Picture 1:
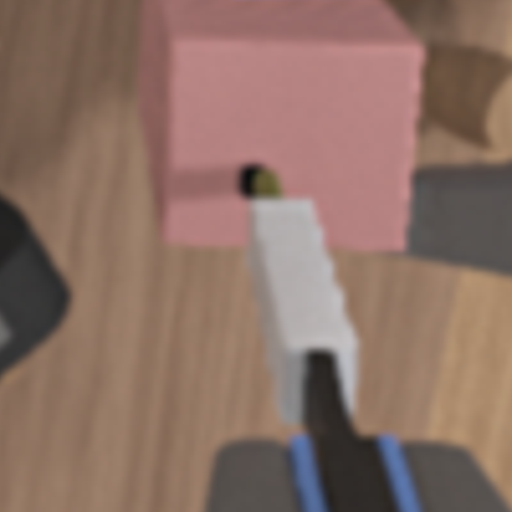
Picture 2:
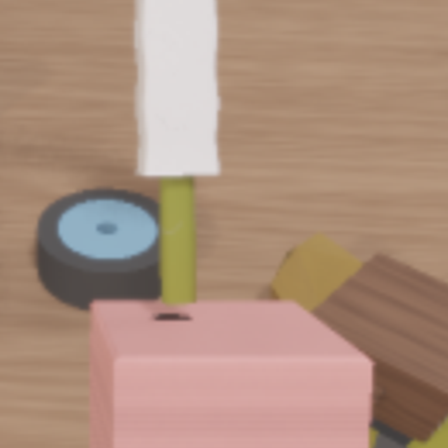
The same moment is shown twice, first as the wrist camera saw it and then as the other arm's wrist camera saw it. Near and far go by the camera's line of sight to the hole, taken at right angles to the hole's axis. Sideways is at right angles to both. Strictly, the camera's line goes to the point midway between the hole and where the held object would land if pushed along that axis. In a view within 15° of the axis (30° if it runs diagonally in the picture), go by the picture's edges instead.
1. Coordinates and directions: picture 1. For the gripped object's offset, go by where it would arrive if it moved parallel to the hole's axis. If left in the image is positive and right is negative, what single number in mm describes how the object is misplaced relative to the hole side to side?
-1.3 mm
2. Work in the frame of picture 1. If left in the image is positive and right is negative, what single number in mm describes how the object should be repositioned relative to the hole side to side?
+1.3 mm
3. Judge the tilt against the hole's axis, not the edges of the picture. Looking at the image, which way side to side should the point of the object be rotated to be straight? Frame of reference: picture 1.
Left
